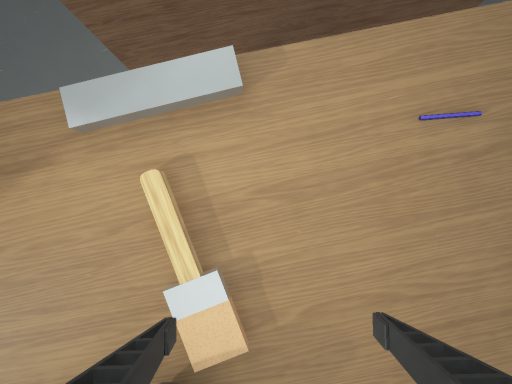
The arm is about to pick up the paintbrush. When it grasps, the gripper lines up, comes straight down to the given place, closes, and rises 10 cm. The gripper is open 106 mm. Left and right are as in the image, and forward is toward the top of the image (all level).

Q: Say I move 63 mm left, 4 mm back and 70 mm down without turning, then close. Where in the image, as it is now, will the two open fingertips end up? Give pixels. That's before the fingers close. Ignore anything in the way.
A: (122, 290) and (255, 287)

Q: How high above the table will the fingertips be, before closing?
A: 16 mm

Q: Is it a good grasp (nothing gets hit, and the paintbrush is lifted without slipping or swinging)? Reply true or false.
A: false

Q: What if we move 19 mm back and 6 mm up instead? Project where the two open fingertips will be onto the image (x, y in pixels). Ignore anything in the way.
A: (173, 371) and (377, 366)

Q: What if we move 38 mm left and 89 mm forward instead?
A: (106, 163) and (301, 159)

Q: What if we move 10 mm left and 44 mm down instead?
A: (181, 297) and (331, 293)

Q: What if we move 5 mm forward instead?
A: (176, 319) and (372, 314)
